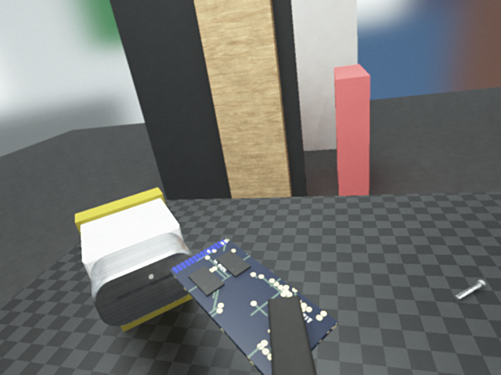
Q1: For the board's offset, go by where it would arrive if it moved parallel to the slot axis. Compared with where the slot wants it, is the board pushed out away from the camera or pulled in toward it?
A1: Pulled in
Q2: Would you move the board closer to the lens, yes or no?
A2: No
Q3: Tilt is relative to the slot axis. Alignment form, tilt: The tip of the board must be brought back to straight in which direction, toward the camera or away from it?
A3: The tip must be brought back 9° away from the camera.
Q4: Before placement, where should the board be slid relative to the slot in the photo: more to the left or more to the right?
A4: It should be slid more to the left.
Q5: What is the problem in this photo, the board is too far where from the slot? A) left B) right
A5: B
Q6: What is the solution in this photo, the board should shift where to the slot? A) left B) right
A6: A
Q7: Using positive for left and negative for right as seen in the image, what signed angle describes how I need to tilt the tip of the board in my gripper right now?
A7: -10°
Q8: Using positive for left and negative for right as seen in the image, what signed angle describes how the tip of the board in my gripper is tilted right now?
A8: 10°
